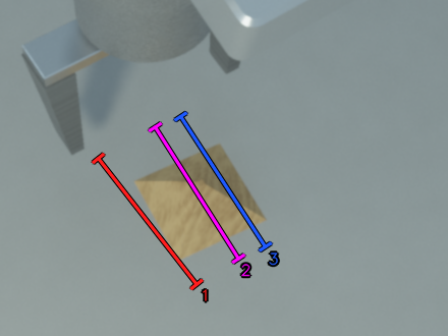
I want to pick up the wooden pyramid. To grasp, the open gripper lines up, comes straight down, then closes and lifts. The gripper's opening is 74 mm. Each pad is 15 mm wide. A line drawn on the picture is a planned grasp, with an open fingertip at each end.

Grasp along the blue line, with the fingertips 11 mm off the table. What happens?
It slips out of the fingers as they lift.
